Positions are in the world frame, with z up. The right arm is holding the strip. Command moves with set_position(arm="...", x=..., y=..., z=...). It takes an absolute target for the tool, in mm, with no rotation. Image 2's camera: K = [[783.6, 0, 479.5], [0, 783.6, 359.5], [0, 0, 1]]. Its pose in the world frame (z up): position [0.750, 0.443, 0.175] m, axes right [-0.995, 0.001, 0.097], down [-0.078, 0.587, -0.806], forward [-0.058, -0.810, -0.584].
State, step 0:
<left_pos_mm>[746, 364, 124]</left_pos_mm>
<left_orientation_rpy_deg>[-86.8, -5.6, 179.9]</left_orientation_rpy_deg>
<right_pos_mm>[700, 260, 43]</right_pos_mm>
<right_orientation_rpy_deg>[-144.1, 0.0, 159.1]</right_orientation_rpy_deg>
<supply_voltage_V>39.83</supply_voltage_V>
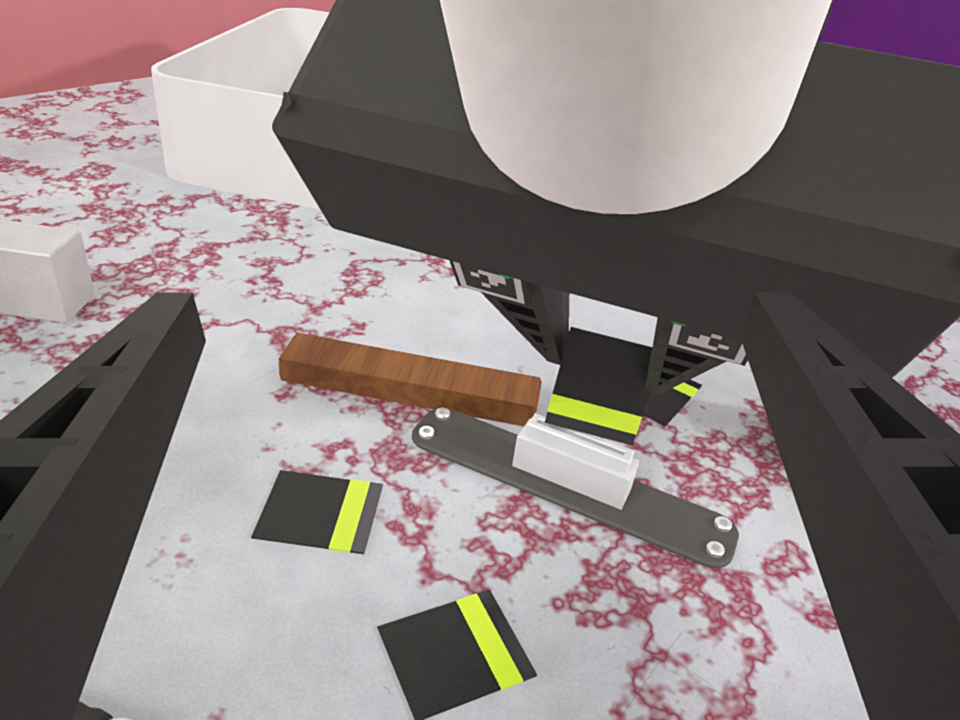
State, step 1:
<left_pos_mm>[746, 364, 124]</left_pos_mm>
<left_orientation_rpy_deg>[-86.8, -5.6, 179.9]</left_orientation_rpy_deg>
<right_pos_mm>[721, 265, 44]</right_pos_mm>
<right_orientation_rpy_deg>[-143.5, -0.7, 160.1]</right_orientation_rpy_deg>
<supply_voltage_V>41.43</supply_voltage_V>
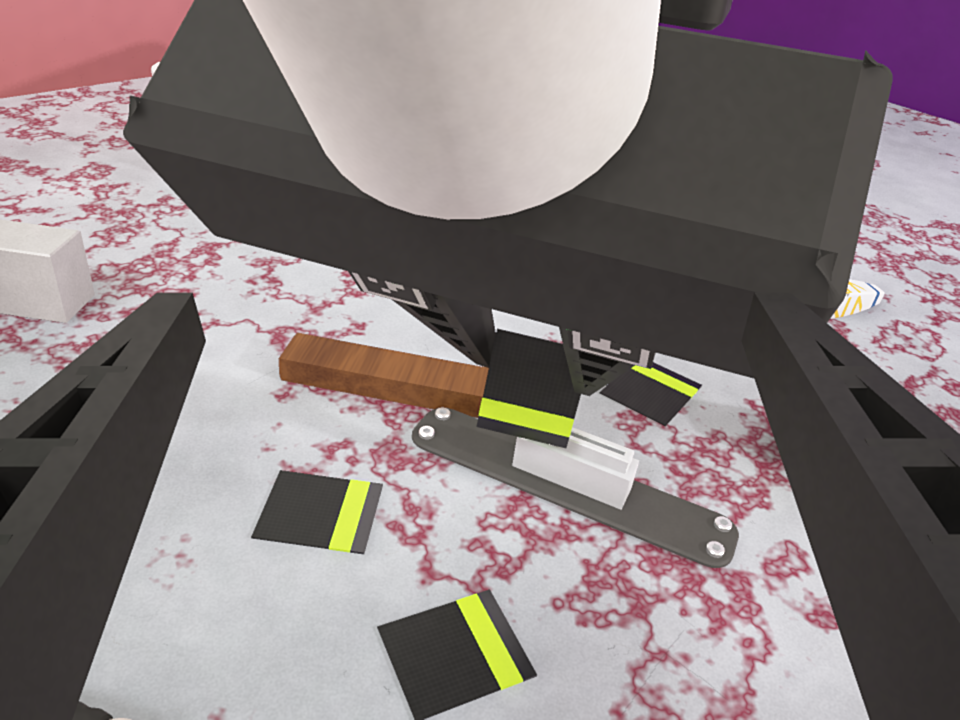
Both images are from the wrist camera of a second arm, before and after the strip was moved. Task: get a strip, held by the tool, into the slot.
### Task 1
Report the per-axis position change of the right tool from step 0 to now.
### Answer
[21, 5, 1]
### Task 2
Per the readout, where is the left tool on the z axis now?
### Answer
124
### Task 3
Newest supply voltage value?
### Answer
41.43 V
